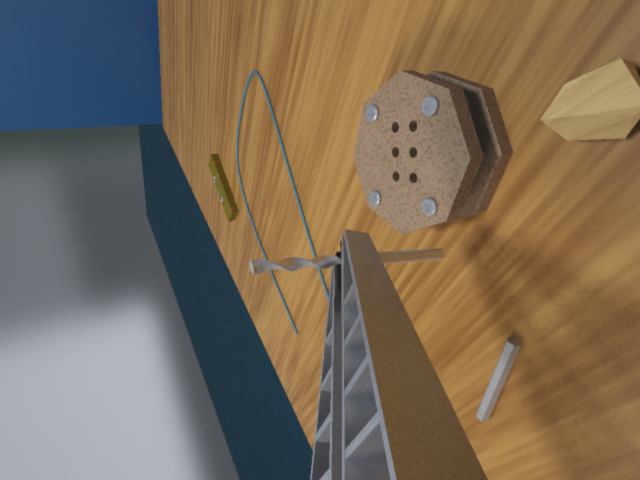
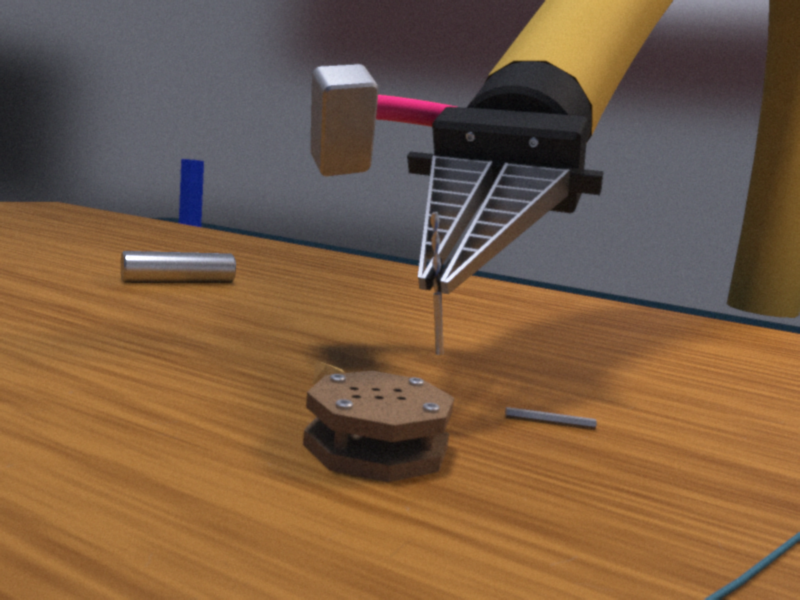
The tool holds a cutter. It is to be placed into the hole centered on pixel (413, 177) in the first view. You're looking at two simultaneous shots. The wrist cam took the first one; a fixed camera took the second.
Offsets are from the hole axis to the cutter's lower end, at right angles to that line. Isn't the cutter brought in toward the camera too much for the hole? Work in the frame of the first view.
Yes
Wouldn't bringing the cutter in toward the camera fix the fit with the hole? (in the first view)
No
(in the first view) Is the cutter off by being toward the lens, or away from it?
Toward the lens, 13.8 mm.
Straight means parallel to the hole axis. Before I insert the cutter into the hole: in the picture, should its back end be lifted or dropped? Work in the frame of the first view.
Dropped
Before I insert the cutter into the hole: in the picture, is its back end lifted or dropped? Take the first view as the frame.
Lifted
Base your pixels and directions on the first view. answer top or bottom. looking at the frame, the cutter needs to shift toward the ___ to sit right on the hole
top
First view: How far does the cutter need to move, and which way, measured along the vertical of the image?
27.7 mm toward the top
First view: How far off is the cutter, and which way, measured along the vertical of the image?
27.7 mm toward the bottom
